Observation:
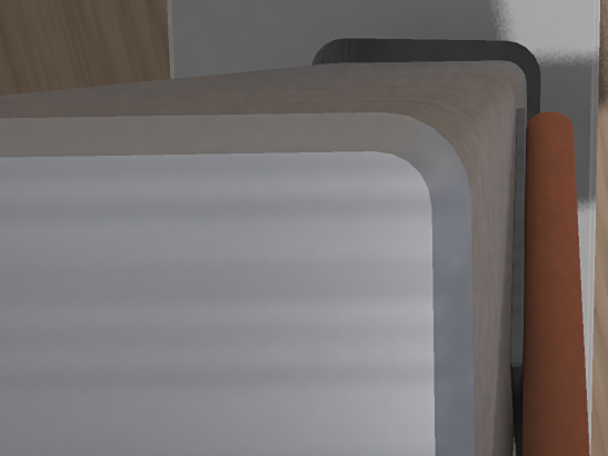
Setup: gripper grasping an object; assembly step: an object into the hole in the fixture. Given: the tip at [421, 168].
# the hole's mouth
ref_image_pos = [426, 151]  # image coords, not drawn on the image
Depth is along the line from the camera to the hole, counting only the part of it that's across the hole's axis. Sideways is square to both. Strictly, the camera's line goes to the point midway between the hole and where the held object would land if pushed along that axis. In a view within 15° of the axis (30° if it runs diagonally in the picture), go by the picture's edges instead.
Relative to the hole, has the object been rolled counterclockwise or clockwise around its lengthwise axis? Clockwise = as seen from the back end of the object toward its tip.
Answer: counterclockwise
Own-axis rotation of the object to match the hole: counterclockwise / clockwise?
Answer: clockwise
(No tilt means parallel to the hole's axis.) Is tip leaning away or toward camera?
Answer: away
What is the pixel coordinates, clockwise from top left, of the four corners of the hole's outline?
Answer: [310, 37], [541, 41], [538, 262], [315, 258]
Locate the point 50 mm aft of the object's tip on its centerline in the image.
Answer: [330, 260]
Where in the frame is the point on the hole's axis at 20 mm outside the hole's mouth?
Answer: [401, 196]
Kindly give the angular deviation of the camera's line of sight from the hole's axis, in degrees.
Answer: 18°
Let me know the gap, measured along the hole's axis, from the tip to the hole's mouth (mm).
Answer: 8 mm
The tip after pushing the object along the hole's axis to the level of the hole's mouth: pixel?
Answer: [430, 151]
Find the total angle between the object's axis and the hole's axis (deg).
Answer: 8°
